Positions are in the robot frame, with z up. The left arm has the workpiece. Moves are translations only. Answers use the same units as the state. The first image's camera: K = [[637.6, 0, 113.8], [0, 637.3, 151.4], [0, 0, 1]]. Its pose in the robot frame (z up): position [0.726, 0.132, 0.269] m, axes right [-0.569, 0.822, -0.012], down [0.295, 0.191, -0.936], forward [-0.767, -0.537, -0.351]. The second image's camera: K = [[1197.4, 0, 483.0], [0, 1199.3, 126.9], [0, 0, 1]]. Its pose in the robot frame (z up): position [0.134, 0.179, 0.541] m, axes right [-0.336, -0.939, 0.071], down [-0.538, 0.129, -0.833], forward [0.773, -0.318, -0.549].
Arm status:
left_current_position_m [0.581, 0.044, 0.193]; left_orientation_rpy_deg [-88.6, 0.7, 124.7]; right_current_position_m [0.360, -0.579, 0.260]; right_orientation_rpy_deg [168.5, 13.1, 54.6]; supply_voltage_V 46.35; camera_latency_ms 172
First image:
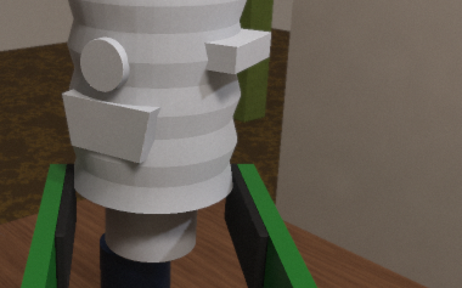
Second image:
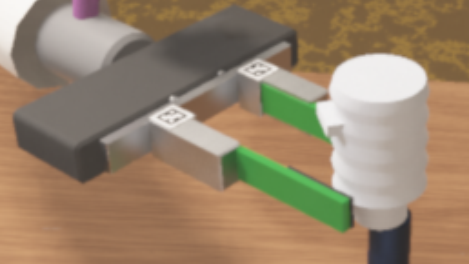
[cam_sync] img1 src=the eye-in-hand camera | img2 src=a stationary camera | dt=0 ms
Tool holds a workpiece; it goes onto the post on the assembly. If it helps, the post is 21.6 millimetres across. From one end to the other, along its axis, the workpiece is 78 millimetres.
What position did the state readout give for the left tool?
[0.581, 0.044, 0.193]
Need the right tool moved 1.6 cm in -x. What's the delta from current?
[-0.016, 0.000, 0.000]
